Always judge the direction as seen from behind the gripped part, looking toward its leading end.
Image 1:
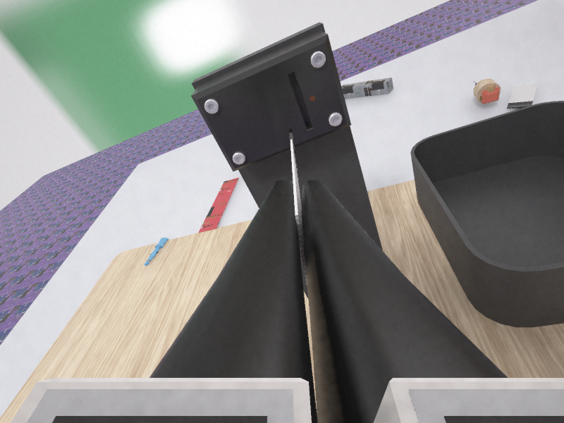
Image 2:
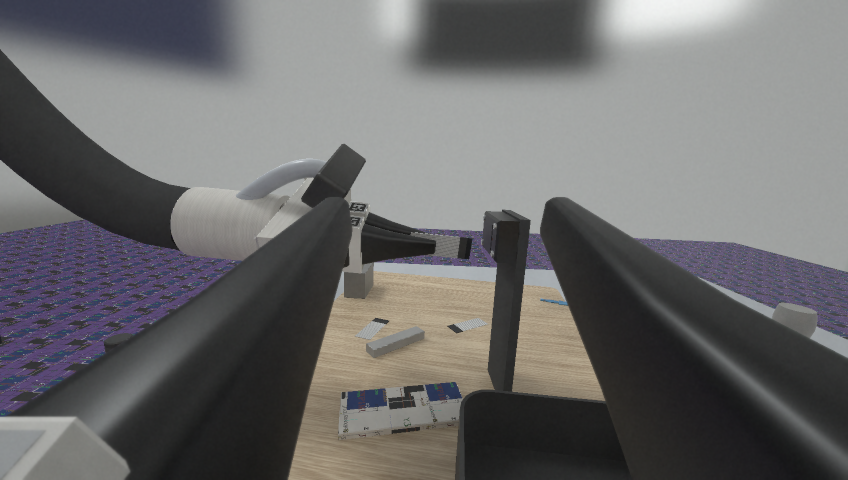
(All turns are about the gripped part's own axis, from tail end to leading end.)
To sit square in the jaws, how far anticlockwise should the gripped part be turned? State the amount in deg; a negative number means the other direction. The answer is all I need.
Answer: -9
